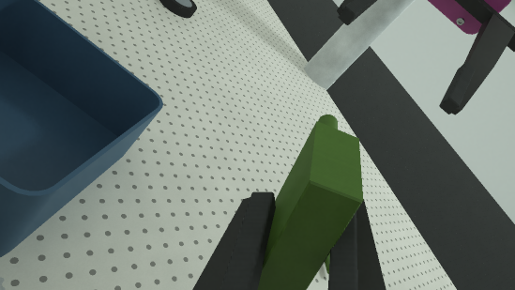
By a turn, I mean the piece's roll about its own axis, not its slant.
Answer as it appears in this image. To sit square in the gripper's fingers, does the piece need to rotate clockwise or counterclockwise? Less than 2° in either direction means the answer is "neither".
counterclockwise
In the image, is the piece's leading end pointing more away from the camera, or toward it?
away
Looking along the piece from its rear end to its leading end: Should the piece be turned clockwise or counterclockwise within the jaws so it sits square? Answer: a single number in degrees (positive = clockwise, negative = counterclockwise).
-26
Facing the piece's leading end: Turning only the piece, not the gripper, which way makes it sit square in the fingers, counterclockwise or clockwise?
clockwise
